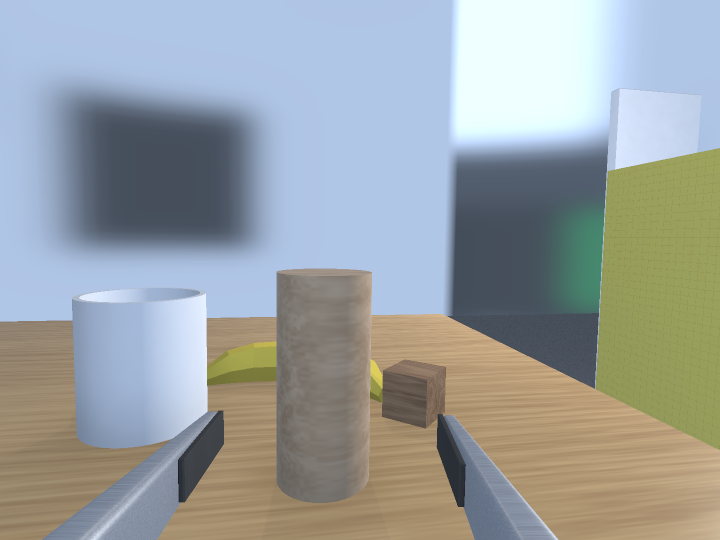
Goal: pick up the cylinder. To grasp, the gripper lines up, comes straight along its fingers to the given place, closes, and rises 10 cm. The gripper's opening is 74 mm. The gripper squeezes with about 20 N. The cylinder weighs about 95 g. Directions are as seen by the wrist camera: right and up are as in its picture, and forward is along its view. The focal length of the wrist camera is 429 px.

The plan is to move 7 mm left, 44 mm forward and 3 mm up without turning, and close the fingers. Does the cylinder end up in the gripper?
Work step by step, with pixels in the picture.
Open fingertips: (239, 385) and (403, 387)
Their height above the table: 49 mm
Way in: clear.
The fingers overlap it by 8 mm from their tips.
They meet a corner or a slope.
That's too steep for friction to hold.
Answer: No

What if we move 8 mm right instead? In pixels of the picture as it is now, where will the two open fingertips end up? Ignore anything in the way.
(246, 427) and (458, 430)

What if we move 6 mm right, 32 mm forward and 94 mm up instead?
(262, 176) and (437, 178)

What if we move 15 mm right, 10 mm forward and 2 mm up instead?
(273, 411) and (473, 414)

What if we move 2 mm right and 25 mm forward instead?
(247, 404) and (429, 407)
